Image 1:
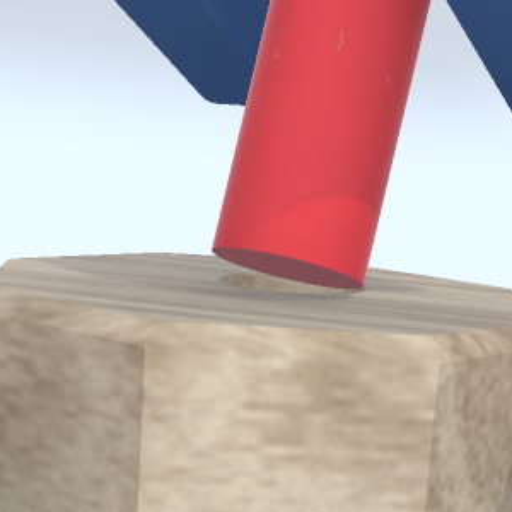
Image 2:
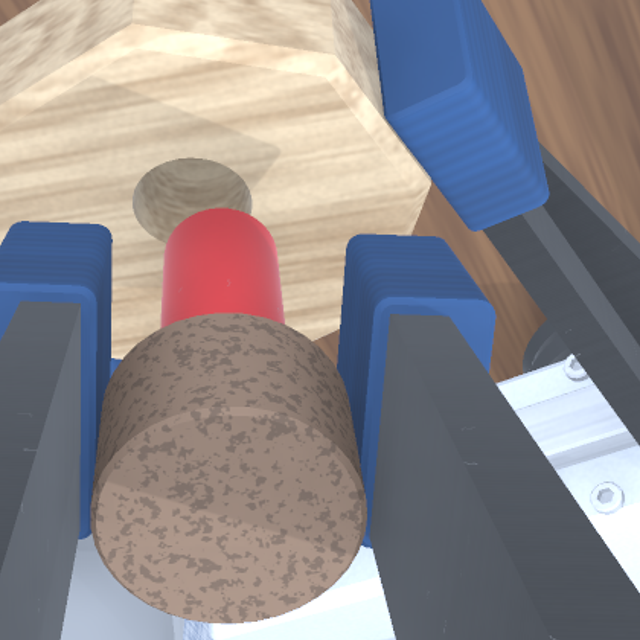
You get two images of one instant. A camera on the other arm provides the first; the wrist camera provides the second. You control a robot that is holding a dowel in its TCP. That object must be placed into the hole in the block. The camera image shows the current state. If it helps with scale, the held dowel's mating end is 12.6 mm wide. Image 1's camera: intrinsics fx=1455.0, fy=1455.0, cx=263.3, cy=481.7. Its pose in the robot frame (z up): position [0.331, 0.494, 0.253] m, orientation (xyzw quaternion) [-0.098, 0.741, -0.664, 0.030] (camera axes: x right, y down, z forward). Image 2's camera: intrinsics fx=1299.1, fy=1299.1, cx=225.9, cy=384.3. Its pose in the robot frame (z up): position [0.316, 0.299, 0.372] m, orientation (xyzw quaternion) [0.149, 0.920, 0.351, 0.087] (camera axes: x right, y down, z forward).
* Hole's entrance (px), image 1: (292, 283)
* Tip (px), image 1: (287, 268)
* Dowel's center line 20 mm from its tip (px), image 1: (344, 26)
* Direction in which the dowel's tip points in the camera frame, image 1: [-0.23, 0.97, 0.01]
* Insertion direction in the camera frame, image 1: [-0.07, 0.97, 0.25]
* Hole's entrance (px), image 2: (192, 204)
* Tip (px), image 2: (220, 260)
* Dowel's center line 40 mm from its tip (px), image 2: (227, 478)
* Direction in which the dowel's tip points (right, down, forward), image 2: [-0.02, -0.54, 0.84]
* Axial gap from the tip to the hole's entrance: 2.0 mm
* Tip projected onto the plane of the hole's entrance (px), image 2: (220, 247)
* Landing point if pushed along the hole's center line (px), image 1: (285, 293)

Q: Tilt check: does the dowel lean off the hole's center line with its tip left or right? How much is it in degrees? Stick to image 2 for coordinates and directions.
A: Left, 1°

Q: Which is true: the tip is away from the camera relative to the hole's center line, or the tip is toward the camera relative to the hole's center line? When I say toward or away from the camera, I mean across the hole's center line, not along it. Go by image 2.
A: Away

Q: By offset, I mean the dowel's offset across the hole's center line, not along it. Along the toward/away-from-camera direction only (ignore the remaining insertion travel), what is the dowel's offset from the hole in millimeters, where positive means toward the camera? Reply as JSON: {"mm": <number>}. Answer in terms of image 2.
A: {"mm": -6.2}

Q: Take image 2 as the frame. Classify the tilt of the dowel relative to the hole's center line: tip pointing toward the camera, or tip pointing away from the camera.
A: Away

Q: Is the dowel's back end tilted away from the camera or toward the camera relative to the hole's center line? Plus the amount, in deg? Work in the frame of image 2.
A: Toward, 17°

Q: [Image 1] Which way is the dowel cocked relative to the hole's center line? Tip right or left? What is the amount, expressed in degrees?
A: Left, 9°

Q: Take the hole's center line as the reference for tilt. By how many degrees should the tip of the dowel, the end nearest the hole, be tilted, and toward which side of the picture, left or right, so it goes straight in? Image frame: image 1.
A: 9° to the right

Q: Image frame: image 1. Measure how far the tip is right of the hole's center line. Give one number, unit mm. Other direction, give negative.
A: -0.5
